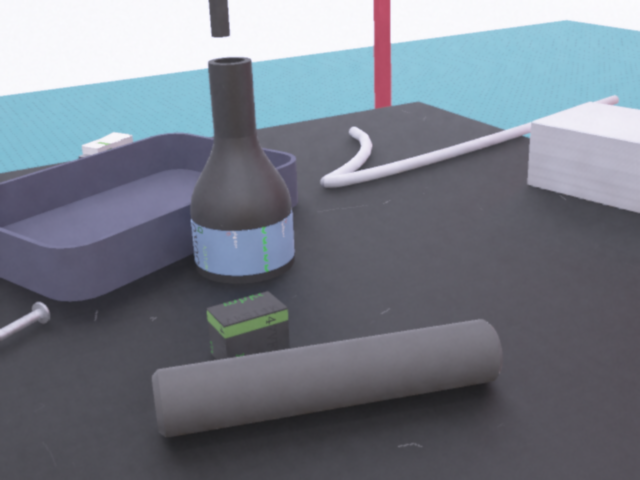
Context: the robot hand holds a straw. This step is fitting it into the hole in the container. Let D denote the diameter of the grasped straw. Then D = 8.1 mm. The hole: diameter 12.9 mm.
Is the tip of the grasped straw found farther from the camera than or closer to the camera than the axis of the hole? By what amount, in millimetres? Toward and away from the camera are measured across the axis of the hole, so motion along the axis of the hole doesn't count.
Can't tell exactly from this view: somewhere between 6.0 mm closer and 4.0 mm farther. A closer look or another angle would help.

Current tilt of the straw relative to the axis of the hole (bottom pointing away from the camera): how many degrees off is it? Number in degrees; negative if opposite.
0

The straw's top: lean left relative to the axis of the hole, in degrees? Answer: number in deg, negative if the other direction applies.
0

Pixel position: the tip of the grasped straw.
(220, 36)

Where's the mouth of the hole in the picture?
(229, 60)

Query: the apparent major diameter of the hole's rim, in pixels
31 px

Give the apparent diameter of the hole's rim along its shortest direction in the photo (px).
6 px

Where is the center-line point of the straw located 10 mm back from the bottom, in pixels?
(218, 11)

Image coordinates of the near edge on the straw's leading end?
(220, 37)

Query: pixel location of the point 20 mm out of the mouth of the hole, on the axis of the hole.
(225, 11)

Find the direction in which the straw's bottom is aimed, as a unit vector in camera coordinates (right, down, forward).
[0.03, 0.92, 0.39]

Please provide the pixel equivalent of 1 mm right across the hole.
2.4

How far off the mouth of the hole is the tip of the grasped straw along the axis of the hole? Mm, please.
10.3 mm

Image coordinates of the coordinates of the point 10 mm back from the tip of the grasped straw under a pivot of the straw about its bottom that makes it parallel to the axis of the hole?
(218, 11)

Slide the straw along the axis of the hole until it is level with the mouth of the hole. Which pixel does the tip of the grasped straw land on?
(222, 61)
